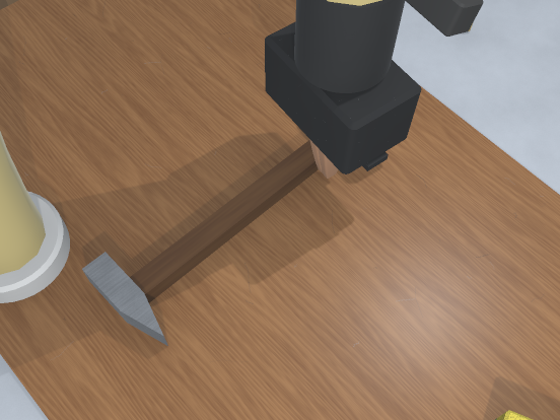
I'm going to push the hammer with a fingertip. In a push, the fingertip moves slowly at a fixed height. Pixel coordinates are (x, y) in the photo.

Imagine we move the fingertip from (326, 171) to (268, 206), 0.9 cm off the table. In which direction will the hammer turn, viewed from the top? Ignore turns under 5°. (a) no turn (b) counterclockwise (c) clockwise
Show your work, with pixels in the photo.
In the photo, it goes mostly left.
The center of mass is at (140, 284).
The push's line passes through the center of mass.
Pushing left, through the center of mass, slides it with almost no turn.
Answer: a
